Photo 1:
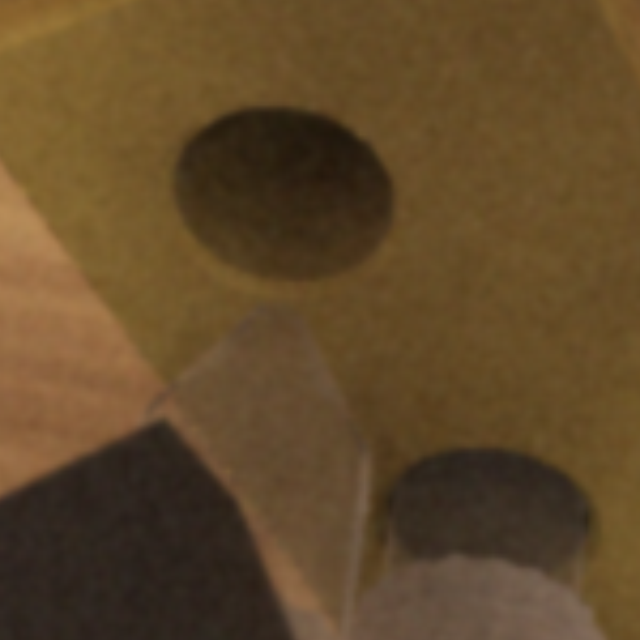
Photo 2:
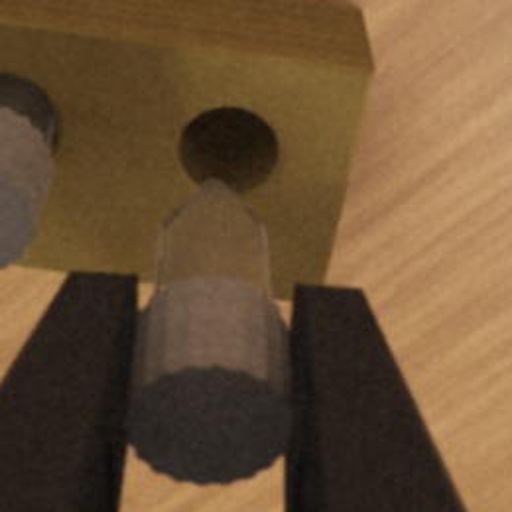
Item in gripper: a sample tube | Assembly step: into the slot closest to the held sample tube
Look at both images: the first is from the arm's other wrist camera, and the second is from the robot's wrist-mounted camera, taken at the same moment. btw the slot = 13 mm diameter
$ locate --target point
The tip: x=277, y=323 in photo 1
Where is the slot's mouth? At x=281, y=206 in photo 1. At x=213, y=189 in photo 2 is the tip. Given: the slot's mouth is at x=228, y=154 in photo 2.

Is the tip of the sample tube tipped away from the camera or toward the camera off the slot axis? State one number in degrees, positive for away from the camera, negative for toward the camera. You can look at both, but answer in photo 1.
+3

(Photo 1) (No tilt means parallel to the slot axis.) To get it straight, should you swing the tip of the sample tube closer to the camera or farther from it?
closer

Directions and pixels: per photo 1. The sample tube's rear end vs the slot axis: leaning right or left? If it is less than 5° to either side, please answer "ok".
ok

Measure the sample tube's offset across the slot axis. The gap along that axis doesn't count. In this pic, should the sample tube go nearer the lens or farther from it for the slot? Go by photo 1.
Nearer
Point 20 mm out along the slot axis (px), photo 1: x=227, y=453
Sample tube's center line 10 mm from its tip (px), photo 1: x=253, y=447
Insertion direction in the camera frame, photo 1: [0.14, -0.69, 0.71]
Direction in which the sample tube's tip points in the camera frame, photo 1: [0.13, -0.66, 0.74]
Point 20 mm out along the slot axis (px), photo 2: x=223, y=242
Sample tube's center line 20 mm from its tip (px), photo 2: x=211, y=294
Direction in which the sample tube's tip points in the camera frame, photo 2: [-0.01, -0.56, 0.83]
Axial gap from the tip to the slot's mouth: 8.6 mm
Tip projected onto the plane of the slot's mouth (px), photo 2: x=216, y=154
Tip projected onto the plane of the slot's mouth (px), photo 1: x=297, y=224
